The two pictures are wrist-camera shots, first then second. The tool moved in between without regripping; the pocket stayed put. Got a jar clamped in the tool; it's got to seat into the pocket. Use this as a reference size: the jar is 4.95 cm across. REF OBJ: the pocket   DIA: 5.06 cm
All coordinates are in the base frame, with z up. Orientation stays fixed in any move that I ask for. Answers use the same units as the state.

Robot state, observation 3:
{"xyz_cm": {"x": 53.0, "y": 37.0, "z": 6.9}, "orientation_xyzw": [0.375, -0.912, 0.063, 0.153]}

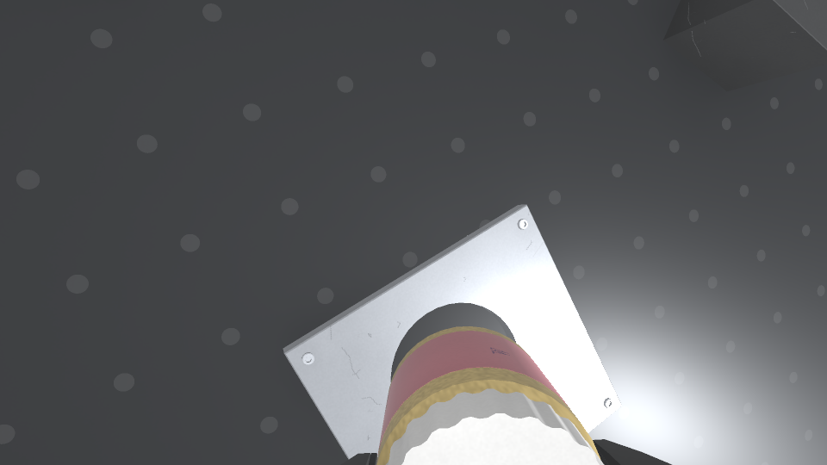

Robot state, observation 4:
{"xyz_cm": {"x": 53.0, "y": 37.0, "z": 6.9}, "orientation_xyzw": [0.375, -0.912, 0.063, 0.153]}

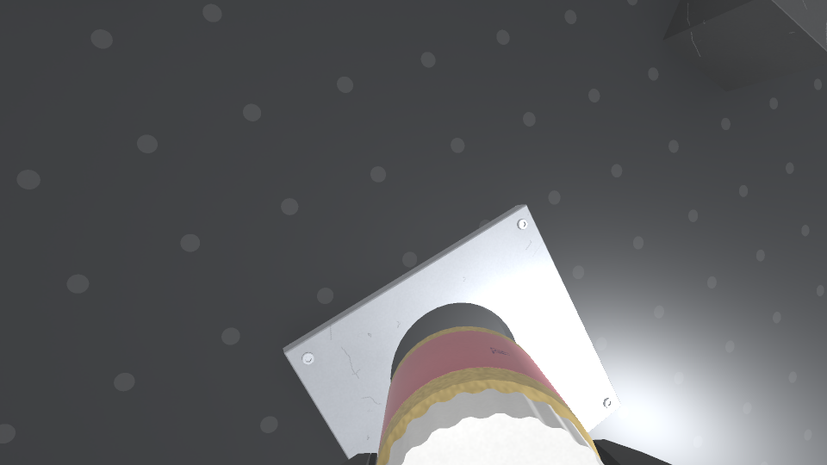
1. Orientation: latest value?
[0.375, -0.912, 0.063, 0.153]
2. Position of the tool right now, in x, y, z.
{"x": 53.0, "y": 37.0, "z": 6.9}
